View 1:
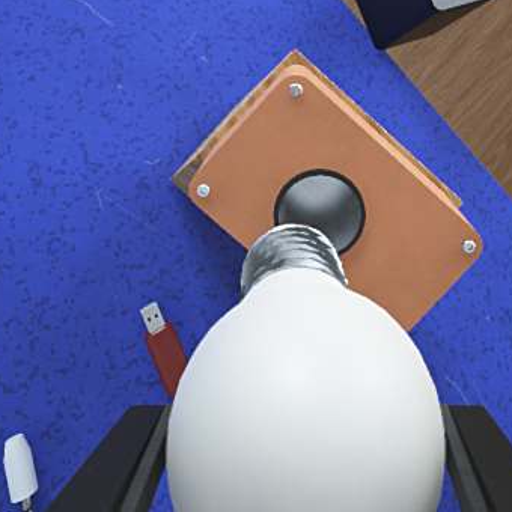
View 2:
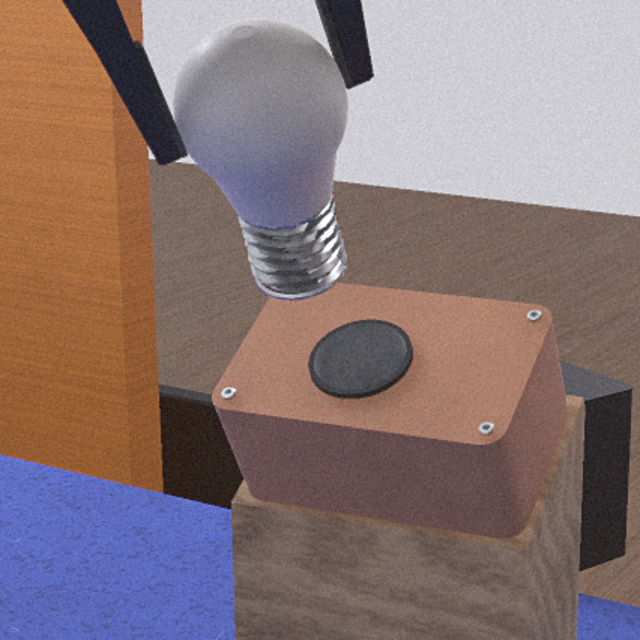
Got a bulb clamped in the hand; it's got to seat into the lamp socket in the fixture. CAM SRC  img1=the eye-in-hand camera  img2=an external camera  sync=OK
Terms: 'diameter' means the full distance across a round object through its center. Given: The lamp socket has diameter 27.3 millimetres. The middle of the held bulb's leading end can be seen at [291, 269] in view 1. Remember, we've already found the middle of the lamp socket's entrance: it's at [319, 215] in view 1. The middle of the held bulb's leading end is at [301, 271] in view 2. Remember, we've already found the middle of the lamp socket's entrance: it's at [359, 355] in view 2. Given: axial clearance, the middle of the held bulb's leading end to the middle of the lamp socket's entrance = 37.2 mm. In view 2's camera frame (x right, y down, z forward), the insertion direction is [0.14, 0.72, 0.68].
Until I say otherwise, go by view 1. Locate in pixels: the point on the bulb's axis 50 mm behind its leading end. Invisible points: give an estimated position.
[304, 411]
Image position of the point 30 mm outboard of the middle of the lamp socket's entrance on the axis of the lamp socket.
[324, 256]
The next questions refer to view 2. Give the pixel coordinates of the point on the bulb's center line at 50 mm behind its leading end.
[264, 118]
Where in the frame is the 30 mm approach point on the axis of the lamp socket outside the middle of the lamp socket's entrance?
[337, 279]
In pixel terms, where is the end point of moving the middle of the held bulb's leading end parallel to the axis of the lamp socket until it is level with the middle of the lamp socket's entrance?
[332, 367]
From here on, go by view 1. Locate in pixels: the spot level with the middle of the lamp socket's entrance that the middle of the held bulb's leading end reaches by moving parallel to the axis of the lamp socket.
[293, 216]
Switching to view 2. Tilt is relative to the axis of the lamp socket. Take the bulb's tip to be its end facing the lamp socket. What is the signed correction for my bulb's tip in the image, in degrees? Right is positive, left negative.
3°
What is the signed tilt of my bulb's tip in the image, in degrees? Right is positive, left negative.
-3°
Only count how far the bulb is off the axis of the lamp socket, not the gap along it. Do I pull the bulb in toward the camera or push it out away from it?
Push it out away from the camera, 1.4 mm.
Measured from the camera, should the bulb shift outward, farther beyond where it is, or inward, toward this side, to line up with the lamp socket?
Outward
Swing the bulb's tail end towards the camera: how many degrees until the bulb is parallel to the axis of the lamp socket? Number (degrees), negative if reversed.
0
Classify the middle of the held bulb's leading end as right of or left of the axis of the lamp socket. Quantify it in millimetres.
Left, 8.6 mm
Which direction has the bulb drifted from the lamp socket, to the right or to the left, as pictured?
It has drifted to the left.
